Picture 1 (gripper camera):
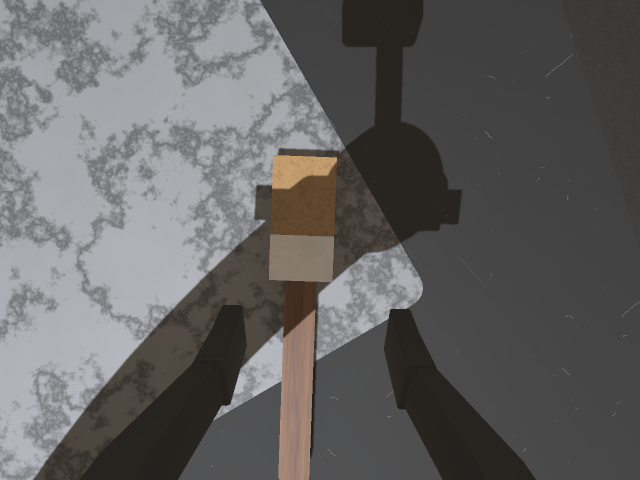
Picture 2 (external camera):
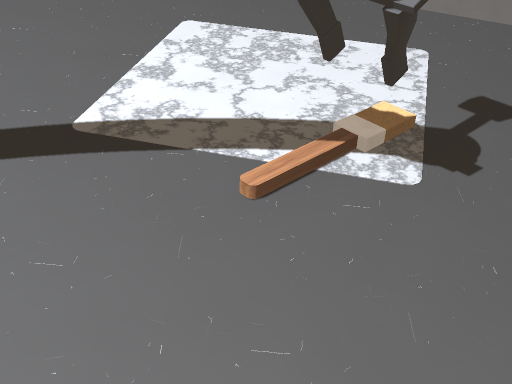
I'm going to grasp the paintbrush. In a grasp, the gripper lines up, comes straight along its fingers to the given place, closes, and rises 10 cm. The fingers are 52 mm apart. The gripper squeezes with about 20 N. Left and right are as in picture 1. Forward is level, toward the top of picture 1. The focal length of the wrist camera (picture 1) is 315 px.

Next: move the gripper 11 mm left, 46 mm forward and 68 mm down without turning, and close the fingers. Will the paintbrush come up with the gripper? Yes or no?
Yes

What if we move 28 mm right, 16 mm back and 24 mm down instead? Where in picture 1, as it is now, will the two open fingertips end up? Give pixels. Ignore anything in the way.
(321, 346) and (438, 349)

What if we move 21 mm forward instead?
(244, 268) and (386, 271)

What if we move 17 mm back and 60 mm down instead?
(270, 323) and (363, 325)

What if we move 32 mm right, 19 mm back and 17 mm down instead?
(331, 359) and (453, 361)

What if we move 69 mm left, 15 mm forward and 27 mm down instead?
(106, 276) and (222, 278)

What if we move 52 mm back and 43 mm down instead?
(265, 402) and (367, 404)

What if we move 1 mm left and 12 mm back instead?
(241, 358) and (382, 361)
